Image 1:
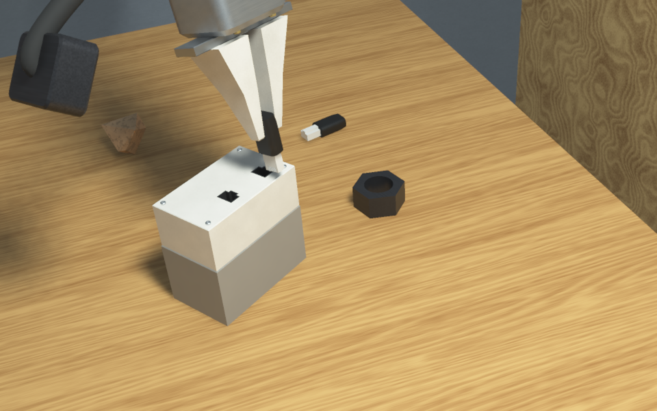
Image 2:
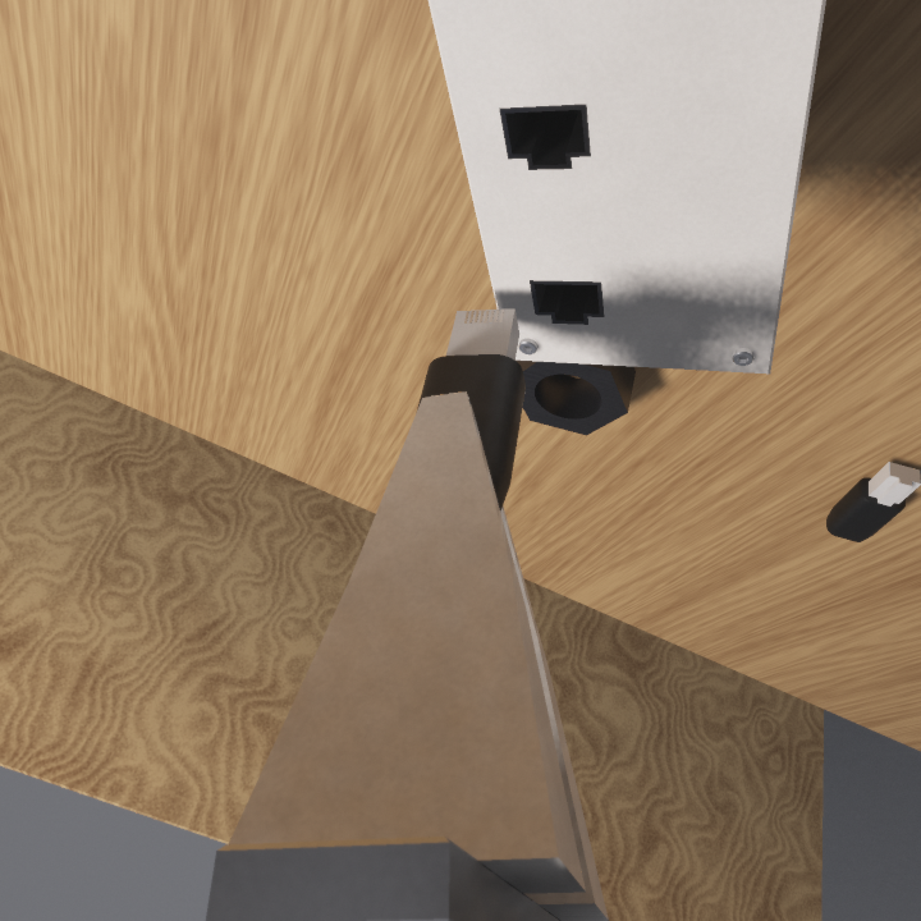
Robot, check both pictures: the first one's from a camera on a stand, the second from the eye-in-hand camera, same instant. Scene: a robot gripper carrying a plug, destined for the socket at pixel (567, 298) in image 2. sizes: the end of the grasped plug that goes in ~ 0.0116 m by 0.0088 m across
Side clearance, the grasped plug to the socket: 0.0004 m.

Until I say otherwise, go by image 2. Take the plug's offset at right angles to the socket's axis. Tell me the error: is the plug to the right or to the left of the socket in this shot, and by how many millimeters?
To the left, 13.5 millimeters
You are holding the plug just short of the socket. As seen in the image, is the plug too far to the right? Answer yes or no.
No
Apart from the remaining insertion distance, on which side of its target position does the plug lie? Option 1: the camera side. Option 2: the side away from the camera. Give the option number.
2
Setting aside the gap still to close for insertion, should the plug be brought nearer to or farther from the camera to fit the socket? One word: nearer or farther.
nearer
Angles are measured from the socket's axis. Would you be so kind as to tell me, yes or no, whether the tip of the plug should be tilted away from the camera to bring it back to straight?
No
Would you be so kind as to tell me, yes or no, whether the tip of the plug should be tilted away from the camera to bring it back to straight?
No
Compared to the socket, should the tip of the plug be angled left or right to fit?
Right.
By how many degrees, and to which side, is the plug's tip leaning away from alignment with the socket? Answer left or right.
5 degrees, left
